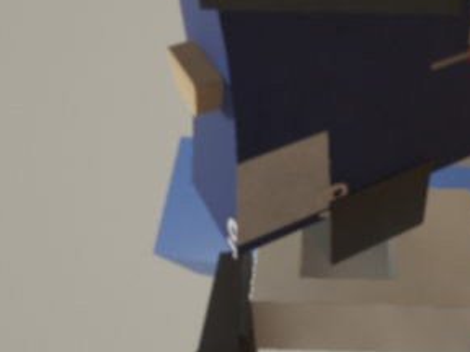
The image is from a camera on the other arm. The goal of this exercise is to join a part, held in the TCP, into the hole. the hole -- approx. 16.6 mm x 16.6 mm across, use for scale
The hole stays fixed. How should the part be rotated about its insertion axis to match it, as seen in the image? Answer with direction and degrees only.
clockwise 31 degrees
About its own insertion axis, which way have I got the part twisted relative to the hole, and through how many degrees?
Counterclockwise, through 31 degrees.
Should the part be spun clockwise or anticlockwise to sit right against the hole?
clockwise
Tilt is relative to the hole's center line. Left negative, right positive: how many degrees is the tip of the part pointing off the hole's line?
2°
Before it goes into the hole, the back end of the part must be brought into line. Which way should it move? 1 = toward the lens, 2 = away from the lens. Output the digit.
1
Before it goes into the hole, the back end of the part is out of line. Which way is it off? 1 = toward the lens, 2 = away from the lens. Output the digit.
2
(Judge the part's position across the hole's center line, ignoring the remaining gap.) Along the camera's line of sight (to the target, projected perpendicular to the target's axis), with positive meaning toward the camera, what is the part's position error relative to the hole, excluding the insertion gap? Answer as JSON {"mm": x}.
{"mm": 4}
